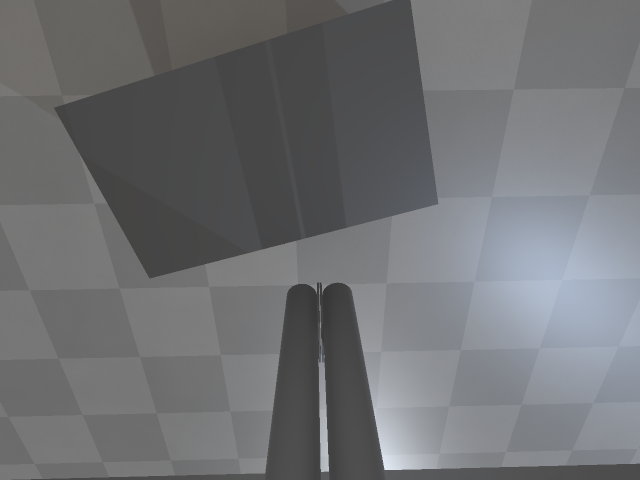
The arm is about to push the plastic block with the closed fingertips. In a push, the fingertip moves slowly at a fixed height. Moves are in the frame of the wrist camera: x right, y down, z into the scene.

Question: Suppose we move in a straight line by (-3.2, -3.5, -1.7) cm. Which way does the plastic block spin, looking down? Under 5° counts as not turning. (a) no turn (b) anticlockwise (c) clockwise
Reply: c

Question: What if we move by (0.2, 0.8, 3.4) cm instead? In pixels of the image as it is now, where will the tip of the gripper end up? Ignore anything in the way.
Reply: (324, 305)

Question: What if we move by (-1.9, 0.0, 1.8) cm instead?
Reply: (264, 291)

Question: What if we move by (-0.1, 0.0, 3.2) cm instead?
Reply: (317, 286)

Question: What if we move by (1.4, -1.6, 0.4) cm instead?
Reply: (365, 248)
